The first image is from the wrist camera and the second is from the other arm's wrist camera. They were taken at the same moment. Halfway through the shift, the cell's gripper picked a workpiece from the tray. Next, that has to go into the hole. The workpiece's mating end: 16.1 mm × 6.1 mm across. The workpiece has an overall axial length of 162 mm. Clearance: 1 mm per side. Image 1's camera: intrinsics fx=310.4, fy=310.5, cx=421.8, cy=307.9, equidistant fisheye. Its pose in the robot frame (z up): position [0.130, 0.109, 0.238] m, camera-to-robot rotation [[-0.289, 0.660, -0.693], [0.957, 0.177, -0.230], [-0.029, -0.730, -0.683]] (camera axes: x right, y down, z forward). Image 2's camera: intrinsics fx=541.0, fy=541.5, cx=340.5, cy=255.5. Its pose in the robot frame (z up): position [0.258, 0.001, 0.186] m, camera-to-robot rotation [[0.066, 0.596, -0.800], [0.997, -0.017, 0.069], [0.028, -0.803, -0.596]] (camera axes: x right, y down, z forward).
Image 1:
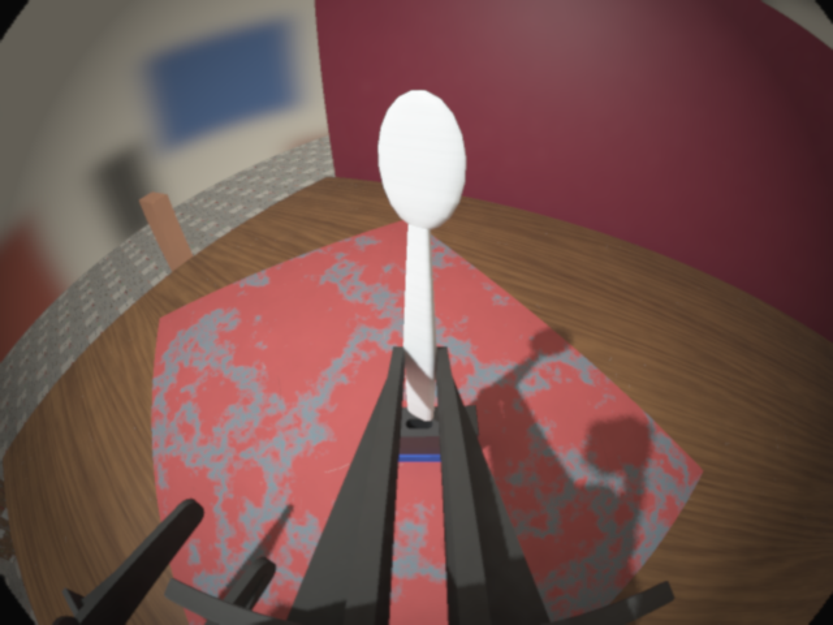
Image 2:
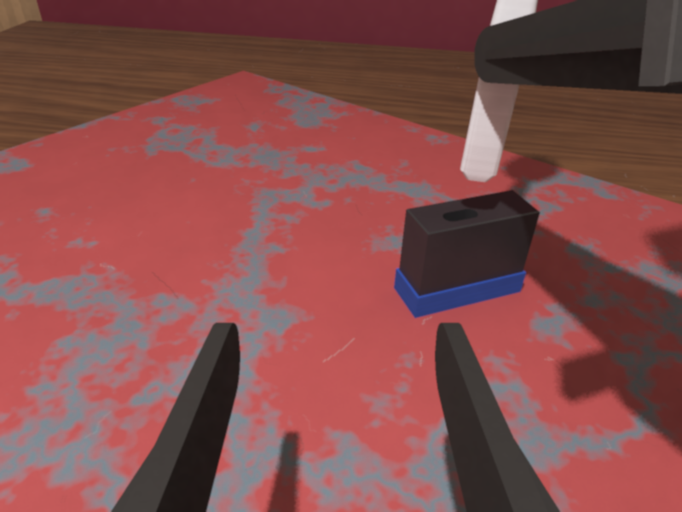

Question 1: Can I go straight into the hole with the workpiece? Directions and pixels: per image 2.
Not yet. Roll the workpiece 31° anticlockwise, as seen from its tail end. Move the workpiece 4.1 mm to the left and 2.6 mm further from the camera. Then slide it straight in.
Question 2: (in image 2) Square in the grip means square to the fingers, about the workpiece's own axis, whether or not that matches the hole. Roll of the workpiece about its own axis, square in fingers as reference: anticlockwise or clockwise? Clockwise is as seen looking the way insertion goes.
clockwise
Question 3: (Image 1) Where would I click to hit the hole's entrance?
[419, 423]
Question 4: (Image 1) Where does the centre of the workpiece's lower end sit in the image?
[420, 415]
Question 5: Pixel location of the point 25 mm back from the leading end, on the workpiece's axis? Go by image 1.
[420, 394]
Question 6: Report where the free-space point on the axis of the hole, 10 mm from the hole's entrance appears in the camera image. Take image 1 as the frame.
[418, 417]
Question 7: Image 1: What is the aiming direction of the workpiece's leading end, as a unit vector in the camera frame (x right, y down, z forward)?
[0.00, 0.73, 0.68]
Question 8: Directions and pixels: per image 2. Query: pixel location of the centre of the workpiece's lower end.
[476, 179]
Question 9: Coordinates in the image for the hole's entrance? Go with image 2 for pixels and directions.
[460, 215]
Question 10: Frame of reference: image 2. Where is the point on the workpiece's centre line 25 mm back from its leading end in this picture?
[488, 125]
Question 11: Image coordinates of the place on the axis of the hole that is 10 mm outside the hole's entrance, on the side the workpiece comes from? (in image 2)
[463, 196]
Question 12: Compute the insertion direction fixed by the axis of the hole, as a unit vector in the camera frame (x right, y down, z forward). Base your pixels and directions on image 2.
[-0.03, 0.80, 0.60]
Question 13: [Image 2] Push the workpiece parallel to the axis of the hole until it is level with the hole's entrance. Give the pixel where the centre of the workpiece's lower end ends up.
[468, 219]
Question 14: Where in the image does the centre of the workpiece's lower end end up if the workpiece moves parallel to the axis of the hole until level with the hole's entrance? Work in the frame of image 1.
[421, 429]
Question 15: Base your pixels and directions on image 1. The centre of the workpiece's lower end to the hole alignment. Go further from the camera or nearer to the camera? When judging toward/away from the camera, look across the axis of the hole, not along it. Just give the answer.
further
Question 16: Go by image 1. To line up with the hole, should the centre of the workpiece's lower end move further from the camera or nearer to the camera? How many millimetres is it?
4.7 mm further
